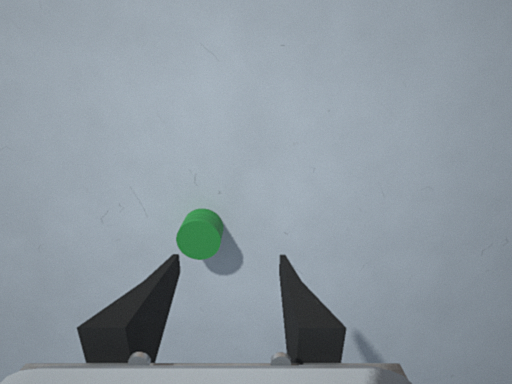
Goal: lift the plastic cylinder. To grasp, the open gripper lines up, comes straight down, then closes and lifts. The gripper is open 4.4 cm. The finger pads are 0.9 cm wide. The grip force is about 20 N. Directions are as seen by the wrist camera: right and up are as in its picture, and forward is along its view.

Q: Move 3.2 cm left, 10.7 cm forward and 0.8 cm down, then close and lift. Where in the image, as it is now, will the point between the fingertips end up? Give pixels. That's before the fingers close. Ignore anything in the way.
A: (202, 240)

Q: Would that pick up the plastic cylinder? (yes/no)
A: yes
